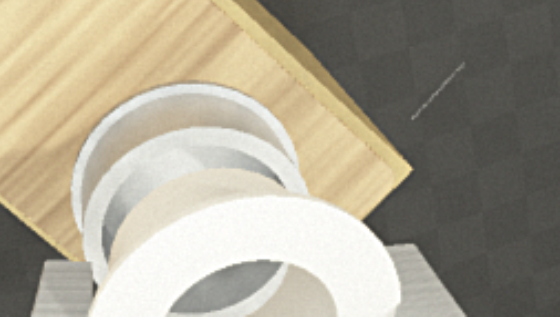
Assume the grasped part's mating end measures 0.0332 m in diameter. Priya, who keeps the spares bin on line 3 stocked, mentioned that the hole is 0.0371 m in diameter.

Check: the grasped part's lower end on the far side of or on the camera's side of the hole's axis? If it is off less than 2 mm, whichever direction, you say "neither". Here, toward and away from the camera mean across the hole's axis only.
Camera's side
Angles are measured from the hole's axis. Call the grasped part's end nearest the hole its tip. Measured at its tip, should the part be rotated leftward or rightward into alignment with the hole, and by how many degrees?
Rightward, 4°
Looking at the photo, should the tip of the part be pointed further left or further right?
It should be pointed further right.
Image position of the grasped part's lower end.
[212, 261]
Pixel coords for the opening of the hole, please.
[199, 233]
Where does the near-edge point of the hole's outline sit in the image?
[174, 149]
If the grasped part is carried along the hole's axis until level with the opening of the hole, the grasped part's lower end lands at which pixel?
[190, 188]
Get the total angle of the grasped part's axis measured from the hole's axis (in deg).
4 degrees
